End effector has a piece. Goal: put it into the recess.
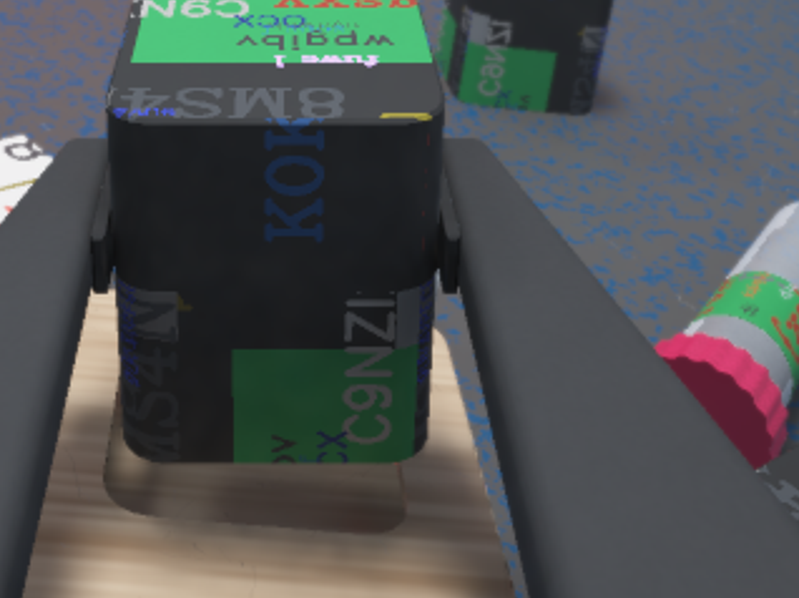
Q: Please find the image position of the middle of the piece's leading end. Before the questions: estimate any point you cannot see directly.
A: (275, 359)
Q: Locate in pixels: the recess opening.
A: (255, 420)
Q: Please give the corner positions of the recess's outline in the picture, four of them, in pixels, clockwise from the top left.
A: (126, 325), (379, 348), (414, 538), (97, 512)
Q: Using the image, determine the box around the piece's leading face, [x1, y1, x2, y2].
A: [121, 275, 429, 463]
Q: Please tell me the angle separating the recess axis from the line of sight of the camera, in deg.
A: 53
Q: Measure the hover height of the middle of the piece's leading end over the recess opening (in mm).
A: 9.5
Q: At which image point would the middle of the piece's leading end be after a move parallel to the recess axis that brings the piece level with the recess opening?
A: (266, 424)
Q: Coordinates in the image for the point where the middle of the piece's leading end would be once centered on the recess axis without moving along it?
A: (264, 356)
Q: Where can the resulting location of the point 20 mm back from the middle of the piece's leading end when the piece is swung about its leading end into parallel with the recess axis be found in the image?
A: (295, 215)
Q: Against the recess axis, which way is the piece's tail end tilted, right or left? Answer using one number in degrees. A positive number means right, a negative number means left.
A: -7
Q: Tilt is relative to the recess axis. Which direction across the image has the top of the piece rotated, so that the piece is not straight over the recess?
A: Left
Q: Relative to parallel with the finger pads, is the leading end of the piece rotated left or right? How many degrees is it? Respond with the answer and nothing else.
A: 0 degrees
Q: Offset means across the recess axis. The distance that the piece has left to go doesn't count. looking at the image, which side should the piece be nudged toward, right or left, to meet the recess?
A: left
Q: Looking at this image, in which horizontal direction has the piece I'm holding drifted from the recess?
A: To the right.
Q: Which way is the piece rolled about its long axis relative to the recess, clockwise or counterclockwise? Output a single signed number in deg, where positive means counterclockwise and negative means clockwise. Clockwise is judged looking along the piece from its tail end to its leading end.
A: -1
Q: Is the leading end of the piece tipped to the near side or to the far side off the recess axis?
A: Far side
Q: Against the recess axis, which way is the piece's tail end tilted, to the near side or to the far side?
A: Near side
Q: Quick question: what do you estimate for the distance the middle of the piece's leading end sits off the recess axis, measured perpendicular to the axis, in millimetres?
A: 1.5
